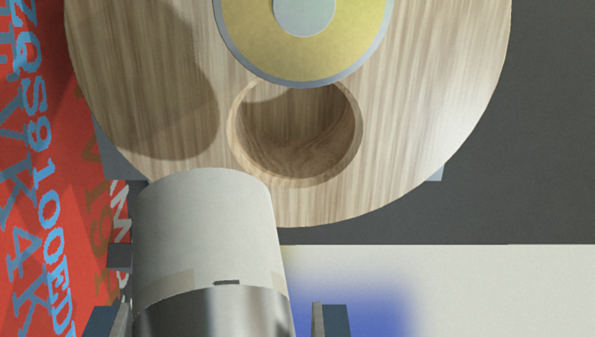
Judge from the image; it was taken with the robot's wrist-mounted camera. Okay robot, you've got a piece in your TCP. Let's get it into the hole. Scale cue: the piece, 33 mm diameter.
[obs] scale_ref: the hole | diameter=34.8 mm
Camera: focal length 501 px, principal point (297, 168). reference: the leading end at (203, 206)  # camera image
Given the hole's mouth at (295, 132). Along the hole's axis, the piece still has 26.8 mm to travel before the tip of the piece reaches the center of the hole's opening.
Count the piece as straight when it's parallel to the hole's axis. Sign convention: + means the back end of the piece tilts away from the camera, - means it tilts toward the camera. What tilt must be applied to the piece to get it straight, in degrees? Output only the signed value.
-21

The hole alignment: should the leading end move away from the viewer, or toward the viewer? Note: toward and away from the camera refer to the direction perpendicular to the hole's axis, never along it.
toward

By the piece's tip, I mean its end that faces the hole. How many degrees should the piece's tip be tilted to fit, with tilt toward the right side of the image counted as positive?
12°
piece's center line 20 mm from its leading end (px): (210, 283)
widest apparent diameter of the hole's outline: 122 px
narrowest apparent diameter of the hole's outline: 108 px
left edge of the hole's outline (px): (233, 126)
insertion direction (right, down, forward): [-0.03, -0.53, 0.85]
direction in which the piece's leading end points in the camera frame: [-0.18, -0.80, 0.57]
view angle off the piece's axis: 58 deg
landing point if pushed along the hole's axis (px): (215, 151)
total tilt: 24 deg
